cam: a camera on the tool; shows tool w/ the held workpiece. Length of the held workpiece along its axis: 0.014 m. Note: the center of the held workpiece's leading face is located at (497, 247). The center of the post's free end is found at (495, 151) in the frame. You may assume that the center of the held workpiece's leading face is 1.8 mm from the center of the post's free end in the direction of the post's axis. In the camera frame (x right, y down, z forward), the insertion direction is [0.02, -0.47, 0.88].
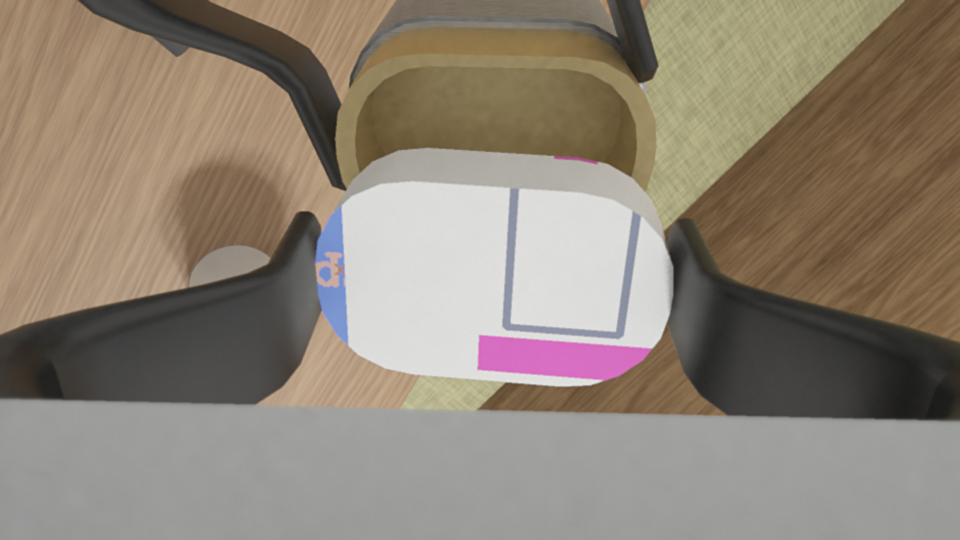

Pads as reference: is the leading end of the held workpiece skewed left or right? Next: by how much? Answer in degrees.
right, 4°
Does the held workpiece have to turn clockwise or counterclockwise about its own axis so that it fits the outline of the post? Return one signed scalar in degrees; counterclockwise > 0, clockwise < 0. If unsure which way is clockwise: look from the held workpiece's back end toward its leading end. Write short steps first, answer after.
Across its leading end, its midline runs from (338, 235) to (660, 258)
Matched to the post, that would run from (339, 238) to (660, 255)
So it's rolled about 1° clockwise
Answer: 1
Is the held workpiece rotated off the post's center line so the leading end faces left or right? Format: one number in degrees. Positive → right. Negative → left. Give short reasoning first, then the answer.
Leading end at (497, 247)
10 mm back along its center line: (493, 276)
If it were straight, that would be at (497, 277)
The difference has a component of 4.2 px left
At about 6.72 px/mm, that's 4.2 / 6.72 = 0.6 mm
Its back end leans asin(0.6 / 10) = 3° that way, so its leading end points right
Answer: 3
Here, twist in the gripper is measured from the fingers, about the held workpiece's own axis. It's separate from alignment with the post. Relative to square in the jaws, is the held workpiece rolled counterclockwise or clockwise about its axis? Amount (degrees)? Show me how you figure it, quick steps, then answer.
Across its leading end, its midline runs from (338, 235) to (660, 258)
Square in the fingers, that would run from (339, 239) to (660, 254)
So it's rolled about 2° clockwise
Answer: clockwise, 2°
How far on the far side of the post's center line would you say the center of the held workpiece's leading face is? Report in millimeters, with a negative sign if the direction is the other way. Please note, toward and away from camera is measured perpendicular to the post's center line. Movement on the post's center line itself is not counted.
15.4
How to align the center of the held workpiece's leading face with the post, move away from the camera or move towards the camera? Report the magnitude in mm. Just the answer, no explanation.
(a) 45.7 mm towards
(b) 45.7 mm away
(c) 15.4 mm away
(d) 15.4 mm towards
d
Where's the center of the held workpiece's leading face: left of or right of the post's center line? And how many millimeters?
right, 0.6 mm
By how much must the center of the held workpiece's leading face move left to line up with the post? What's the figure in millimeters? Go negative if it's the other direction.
0.6
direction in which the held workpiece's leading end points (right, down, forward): [0.09, -0.47, 0.88]
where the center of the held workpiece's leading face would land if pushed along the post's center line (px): (497, 242)
